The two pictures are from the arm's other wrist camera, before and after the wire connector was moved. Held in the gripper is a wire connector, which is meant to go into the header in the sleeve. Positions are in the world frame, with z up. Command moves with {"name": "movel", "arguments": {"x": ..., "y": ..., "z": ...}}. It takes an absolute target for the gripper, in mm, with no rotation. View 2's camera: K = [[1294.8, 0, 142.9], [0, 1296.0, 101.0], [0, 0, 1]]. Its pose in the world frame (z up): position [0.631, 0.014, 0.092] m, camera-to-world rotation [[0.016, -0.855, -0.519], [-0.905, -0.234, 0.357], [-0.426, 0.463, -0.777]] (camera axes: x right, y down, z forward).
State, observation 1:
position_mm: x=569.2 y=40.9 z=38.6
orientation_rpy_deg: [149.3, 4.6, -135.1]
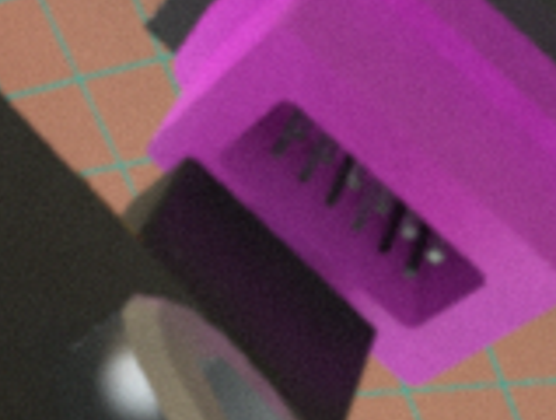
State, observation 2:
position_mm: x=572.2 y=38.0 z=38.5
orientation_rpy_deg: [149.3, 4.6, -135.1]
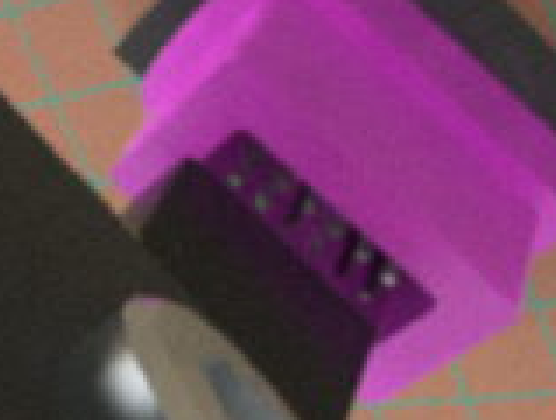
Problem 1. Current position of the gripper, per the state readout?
x=572.2 y=38.0 z=38.5
